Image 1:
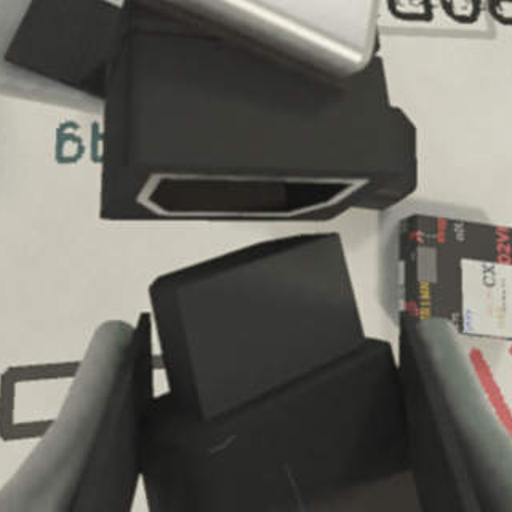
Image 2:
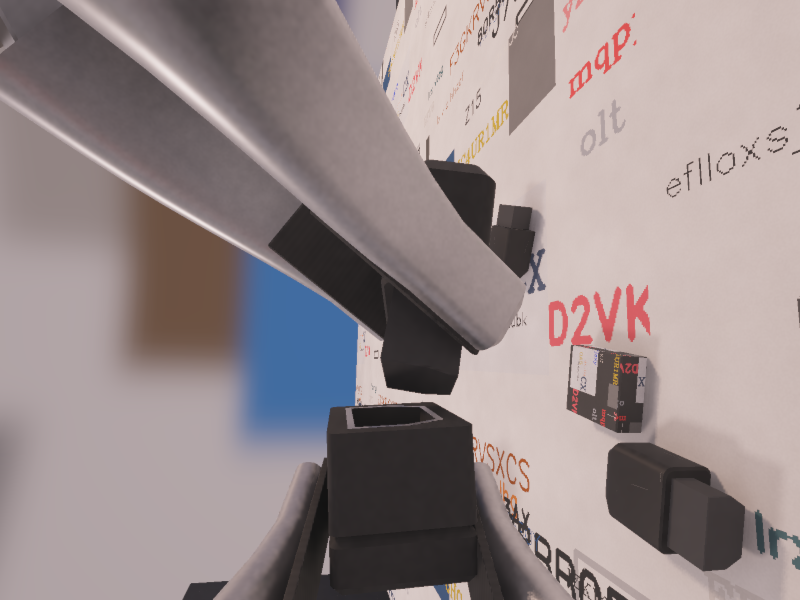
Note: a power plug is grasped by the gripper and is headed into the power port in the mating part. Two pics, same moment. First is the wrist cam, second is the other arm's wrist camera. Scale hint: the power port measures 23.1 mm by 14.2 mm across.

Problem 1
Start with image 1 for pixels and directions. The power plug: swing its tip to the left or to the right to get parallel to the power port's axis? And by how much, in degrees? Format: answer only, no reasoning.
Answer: right, 10°
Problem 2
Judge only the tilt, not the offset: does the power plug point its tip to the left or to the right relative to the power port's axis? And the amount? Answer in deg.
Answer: left, 10°
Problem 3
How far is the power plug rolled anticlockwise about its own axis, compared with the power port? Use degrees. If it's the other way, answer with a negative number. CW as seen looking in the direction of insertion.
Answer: -10
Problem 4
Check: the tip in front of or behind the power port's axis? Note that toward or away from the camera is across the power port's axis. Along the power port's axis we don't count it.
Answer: behind
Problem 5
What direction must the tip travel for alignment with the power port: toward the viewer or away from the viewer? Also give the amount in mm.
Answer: toward, 6 mm
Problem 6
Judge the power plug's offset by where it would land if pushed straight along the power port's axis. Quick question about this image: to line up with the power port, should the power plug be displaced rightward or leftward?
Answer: It should be displaced rightward.
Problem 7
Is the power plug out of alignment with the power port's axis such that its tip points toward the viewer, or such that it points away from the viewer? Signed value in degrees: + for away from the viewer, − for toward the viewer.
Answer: -18
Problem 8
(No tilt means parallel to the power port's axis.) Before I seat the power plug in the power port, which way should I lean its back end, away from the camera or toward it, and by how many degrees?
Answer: Toward the camera, by 18 degrees.
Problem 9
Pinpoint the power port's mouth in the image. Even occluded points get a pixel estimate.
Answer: x=244, y=197
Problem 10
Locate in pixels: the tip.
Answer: x=235, y=258
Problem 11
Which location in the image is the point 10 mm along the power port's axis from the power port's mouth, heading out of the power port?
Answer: x=249, y=283
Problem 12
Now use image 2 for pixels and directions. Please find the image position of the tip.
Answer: x=418, y=381
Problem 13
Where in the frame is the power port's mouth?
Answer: x=390, y=414
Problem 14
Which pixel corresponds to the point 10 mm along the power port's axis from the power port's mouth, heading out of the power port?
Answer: x=388, y=361
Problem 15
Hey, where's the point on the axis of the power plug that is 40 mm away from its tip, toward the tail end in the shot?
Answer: x=445, y=210
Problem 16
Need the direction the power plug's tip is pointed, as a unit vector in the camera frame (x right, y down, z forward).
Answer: [-0.18, 0.91, -0.38]
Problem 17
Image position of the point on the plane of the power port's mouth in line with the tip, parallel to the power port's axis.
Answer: x=419, y=412
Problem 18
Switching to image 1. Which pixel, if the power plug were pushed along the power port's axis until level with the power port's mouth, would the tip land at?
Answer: x=233, y=209
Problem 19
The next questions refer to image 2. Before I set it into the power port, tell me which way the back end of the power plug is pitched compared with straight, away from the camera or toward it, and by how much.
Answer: Away from the camera by 18°
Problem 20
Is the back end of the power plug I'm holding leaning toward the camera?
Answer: No.
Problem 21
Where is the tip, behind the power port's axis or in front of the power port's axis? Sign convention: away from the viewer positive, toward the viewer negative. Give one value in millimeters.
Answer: 1
